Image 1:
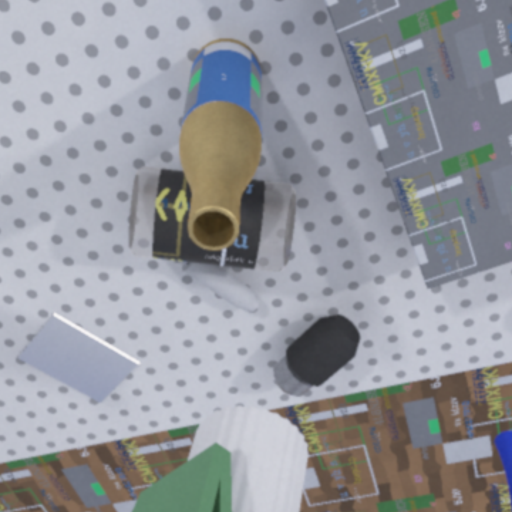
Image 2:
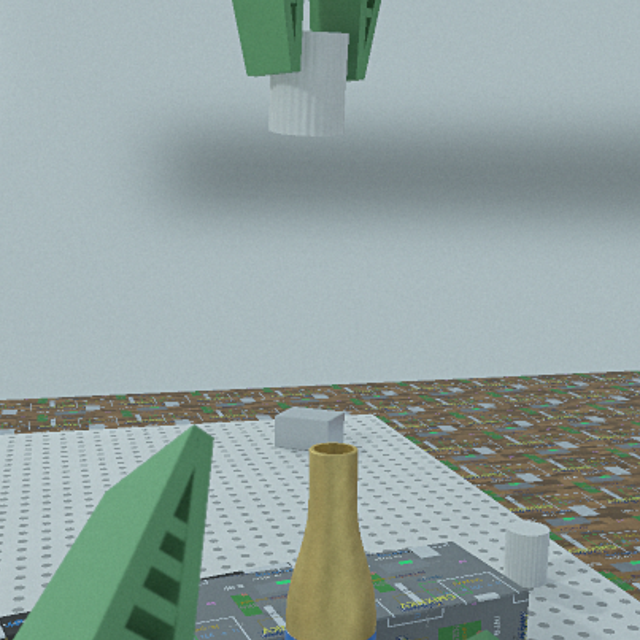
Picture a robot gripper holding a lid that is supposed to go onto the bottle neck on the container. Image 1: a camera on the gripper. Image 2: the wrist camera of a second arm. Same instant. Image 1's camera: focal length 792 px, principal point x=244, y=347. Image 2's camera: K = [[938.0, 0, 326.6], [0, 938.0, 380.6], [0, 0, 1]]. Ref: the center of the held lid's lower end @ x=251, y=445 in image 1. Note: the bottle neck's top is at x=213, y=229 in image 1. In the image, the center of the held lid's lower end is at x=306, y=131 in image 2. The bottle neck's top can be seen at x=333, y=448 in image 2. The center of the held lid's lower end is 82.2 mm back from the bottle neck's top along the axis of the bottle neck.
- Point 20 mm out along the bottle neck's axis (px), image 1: x=209, y=274
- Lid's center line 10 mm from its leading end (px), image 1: x=240, y=492
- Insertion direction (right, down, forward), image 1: [0.01, -0.65, 0.76]
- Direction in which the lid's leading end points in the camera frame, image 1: [0.18, -0.66, 0.73]
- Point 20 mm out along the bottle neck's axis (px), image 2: x=334, y=375
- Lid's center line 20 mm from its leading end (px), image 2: x=309, y=50
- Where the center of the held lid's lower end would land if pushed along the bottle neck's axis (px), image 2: x=303, y=438
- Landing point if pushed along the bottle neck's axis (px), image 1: x=254, y=201
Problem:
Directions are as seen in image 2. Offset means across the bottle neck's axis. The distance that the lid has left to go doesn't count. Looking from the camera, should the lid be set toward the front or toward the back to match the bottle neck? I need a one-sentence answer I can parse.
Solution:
It should be set toward the front.
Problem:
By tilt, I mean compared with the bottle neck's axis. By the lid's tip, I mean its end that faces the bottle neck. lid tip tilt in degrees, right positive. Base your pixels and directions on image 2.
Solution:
-2
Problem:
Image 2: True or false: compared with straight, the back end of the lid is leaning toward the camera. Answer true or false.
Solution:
true
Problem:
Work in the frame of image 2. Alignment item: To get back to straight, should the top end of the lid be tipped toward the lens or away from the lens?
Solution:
The top end should be tipped 9° away from the lens.
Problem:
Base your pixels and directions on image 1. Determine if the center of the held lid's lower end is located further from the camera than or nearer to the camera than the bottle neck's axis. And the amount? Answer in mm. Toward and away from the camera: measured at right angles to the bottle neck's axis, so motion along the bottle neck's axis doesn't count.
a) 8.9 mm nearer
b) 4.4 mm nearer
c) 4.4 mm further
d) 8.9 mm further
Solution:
a
